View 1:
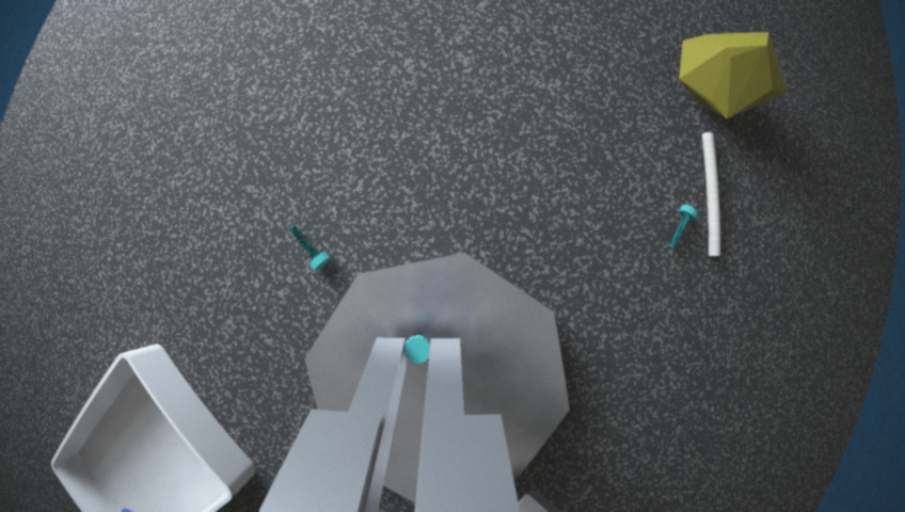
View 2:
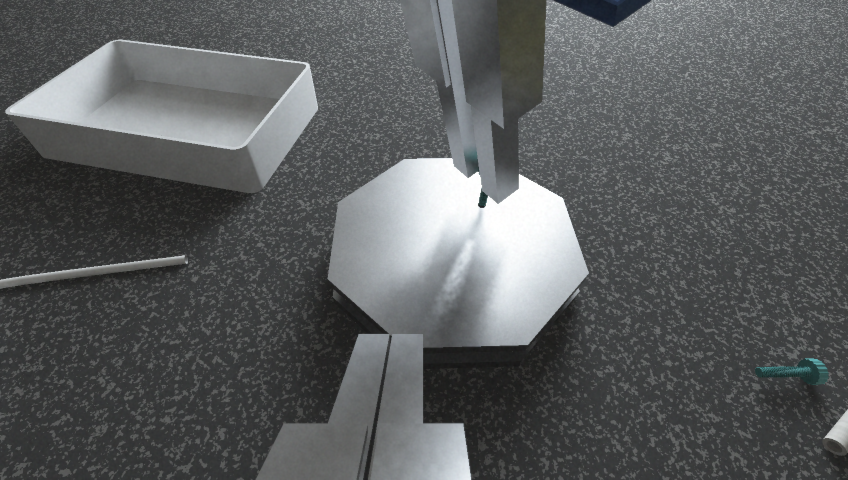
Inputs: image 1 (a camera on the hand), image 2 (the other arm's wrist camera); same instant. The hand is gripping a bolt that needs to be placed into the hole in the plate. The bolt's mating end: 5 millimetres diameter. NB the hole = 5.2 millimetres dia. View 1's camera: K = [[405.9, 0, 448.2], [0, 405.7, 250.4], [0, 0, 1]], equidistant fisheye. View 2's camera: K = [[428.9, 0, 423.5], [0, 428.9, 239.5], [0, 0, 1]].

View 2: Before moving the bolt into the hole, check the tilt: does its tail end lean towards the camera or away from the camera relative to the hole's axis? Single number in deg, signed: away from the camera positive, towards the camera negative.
-1.5
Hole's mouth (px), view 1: (418, 338)
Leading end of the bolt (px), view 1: (419, 339)
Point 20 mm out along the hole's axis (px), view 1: (415, 345)
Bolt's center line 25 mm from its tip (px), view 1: (417, 349)
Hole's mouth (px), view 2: (481, 205)
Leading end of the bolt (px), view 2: (482, 203)
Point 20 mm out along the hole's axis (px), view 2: (485, 179)
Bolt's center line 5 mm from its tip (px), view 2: (483, 197)
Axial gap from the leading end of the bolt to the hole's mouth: 1.9 mm
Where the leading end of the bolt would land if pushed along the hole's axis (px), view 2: (481, 205)
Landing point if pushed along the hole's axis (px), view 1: (419, 338)
